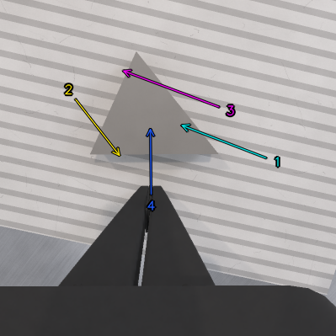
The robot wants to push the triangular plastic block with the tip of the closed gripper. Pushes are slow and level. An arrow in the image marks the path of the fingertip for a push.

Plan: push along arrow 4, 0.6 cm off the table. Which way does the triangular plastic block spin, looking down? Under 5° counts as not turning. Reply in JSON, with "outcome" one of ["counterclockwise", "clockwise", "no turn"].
{"outcome": "no turn"}
